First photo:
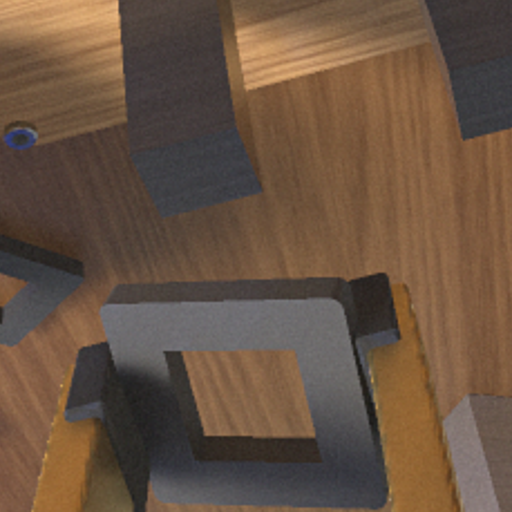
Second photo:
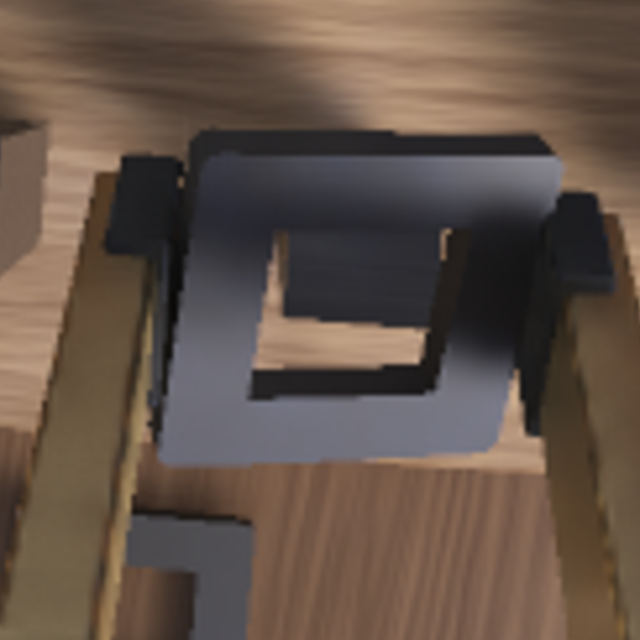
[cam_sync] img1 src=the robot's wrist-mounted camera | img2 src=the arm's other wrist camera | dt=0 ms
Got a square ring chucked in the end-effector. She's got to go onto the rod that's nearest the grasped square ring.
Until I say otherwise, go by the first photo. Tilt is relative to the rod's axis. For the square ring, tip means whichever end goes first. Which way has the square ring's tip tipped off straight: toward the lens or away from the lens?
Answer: Away from the lens, by 22°.

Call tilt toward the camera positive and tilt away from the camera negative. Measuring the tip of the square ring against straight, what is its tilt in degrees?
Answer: -22°

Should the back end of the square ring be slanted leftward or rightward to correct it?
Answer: It should be slanted rightward.

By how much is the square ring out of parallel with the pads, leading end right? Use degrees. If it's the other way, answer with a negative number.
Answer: 16

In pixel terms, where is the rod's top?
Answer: (198, 174)

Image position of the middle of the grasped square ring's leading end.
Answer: (252, 382)

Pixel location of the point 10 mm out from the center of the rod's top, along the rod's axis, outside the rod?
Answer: (204, 230)

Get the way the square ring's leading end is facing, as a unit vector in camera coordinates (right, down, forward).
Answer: [0.26, -0.39, 0.88]

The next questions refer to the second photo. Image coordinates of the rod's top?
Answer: (365, 250)

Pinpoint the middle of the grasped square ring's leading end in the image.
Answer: (343, 287)

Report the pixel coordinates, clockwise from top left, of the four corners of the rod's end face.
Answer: (295, 169), (447, 182), (434, 330), (281, 318)

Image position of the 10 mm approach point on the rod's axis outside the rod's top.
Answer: (370, 260)

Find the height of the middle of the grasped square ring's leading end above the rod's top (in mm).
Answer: 34.5 mm

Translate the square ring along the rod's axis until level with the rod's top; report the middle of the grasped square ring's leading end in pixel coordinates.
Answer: (329, 247)

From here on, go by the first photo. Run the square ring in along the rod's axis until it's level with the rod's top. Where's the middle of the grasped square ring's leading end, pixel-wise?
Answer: (222, 168)

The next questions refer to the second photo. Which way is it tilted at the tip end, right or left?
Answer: left

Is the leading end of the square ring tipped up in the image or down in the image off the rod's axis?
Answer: up

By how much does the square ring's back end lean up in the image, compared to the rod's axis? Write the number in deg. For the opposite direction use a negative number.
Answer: -26

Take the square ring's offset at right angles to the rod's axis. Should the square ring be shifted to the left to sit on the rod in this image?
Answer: No
